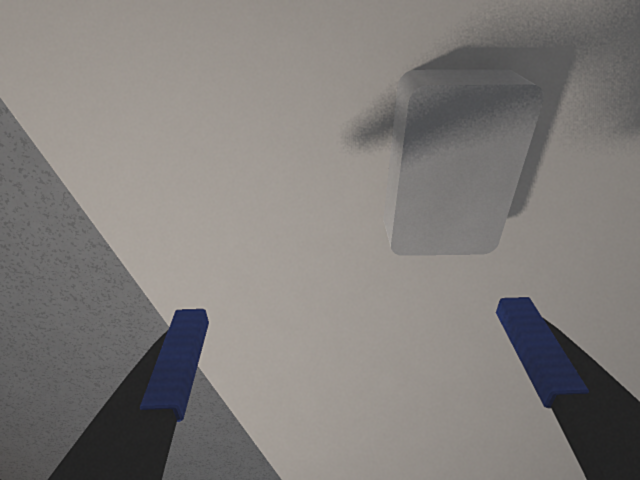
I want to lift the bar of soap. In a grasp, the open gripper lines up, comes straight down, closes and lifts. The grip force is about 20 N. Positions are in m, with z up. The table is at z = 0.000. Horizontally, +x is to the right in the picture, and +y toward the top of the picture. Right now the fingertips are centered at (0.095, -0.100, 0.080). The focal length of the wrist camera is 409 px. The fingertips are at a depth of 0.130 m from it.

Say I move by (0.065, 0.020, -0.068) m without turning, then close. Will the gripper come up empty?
No.

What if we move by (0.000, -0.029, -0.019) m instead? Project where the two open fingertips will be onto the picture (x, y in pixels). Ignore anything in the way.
(229, 331) and (460, 322)

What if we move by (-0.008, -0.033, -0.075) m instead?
(232, 255) and (410, 248)

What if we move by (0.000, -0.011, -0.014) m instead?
(219, 307) and (473, 298)
